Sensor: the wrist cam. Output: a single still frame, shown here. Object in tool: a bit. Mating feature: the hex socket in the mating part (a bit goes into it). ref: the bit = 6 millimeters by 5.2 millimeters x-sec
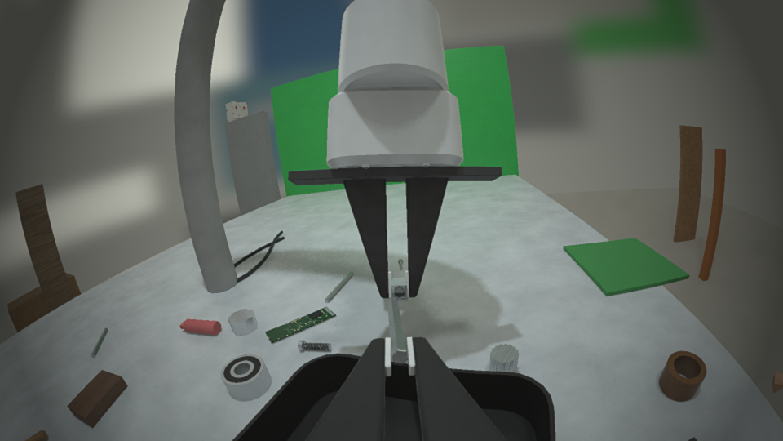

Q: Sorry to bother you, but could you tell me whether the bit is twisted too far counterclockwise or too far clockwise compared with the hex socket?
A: Counterclockwise
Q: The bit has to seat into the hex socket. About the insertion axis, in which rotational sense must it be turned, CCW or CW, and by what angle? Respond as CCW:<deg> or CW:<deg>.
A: CW:17
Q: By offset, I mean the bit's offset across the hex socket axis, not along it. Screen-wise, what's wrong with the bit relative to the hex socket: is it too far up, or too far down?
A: It's too far down on the screen.
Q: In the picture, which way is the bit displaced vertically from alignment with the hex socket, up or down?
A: Down
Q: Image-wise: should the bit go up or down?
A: Up
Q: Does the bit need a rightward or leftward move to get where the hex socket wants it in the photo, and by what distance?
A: Rightward, 3.6 mm
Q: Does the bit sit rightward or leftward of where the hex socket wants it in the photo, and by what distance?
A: Leftward, 3.6 mm
